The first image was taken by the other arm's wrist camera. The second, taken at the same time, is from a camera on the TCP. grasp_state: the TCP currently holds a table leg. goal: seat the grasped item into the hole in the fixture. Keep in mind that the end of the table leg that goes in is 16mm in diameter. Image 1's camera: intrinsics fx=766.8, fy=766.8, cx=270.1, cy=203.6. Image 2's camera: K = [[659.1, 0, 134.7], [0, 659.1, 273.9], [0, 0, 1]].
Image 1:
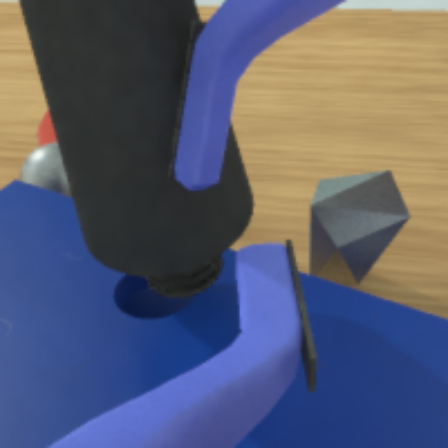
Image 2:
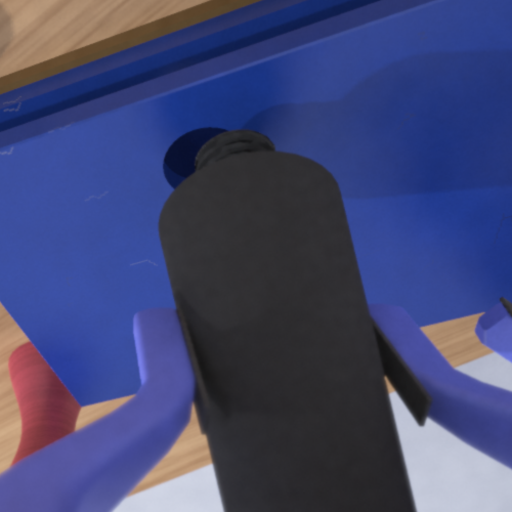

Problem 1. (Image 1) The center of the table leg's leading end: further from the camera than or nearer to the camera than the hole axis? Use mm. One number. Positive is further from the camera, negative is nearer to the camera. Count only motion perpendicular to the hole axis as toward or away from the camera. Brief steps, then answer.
Image 1: tip at (184, 270), hole at (156, 289)
Image 2: tip at (234, 159), hole at (206, 164)
Let g be the gap along the axis, d the offset away from image 1's camera, and s the offset to the right in image 1
s ≈ 6.2 mm
In image 1 it looks 2.5 mm out along the axis: 0.76 g + 0.65 d - 0.02 s = 2.5
In image 2 it looks 0.2 mm out along the axis: 0.6 g - 0.52 d - 0.61 s = 0.2
Solving: g = 5.0 mm, d = -1.8 mm
=> -1.8

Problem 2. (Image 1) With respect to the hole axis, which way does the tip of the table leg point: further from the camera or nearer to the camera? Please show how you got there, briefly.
Tip at (184, 270)
50 mm back along its center line: (122, 51)
If it were straight, that would be at (147, 35)
The difference has a component of 10.8 px nearer to the camera
At about 2.49 px/mm, that's 10.8 / 2.49 = 4.3 mm
Its back end leans asin(4.3 / 50) = 5° that way, so its tip points further from the camera
=> Further

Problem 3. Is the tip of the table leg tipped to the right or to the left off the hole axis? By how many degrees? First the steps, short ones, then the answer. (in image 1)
Tip at (184, 270)
50 mm back along its center line: (122, 51)
If it were straight, that would be at (147, 35)
The difference has a component of 27.4 px to the left
At about 6.34 px/mm, that's 27.4 / 6.34 = 4.3 mm
Its back end leans asin(4.3 / 50) = 5° that way, so its tip points to the right
=> Right, 5 deg
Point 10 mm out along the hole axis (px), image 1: (149, 251)
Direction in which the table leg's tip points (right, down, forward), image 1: [0.12, 0.74, 0.66]
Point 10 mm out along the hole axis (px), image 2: (211, 195)
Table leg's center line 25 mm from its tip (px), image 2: (258, 261)
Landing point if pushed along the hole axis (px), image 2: (231, 144)
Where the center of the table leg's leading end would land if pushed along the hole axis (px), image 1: (187, 289)
